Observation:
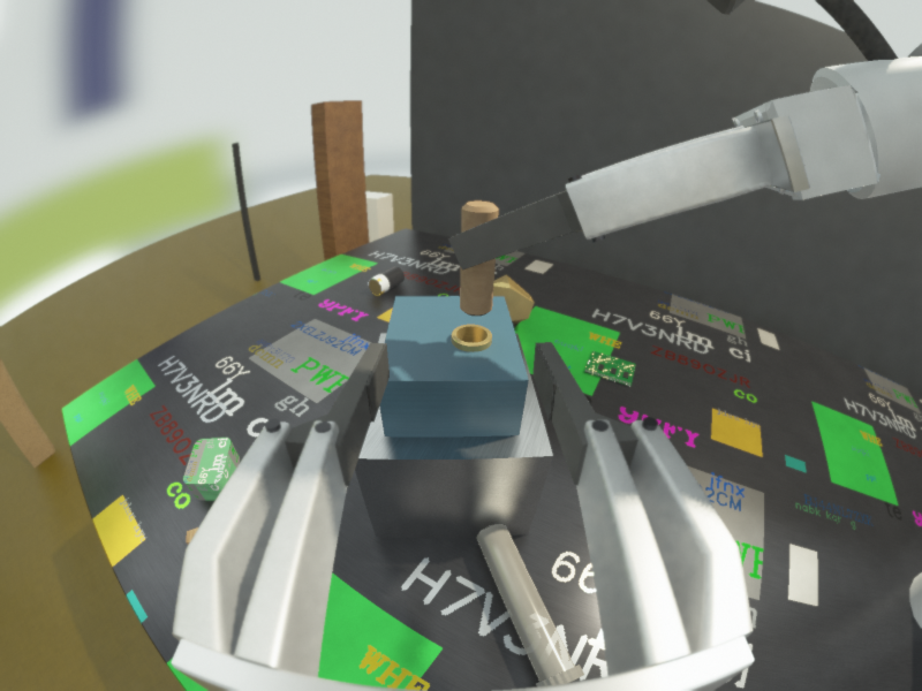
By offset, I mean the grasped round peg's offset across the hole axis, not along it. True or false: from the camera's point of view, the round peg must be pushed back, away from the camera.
True
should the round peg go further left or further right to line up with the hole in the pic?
further left
